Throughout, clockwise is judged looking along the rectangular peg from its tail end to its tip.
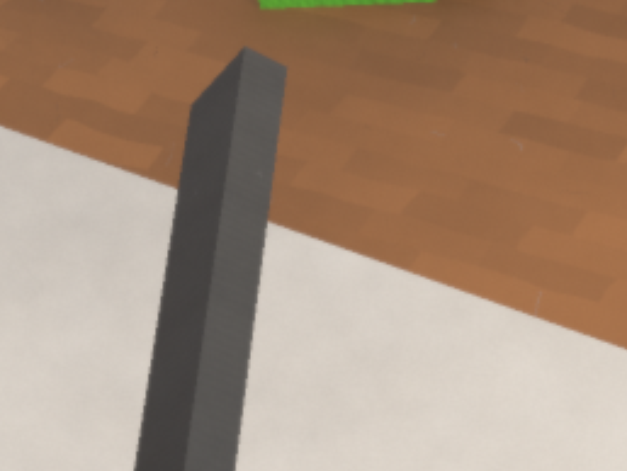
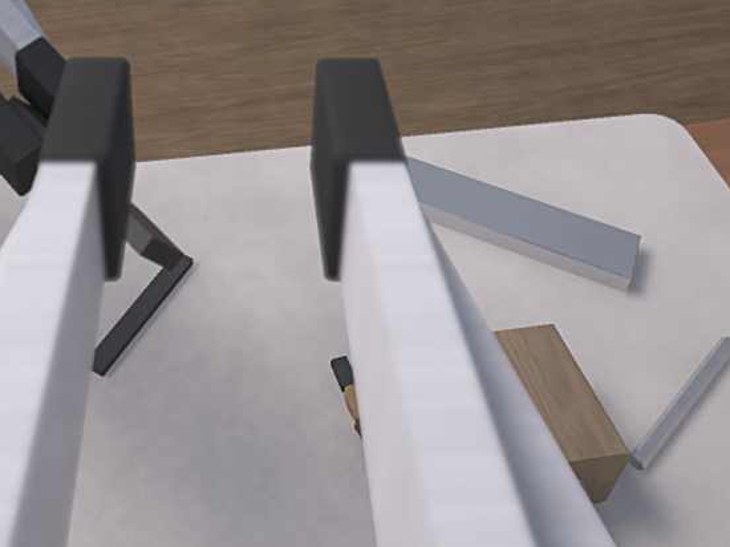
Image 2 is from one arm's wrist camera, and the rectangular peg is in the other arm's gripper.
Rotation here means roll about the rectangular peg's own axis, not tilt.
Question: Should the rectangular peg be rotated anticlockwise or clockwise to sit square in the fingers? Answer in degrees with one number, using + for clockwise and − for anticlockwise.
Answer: -28

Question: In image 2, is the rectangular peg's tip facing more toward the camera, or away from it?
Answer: Toward
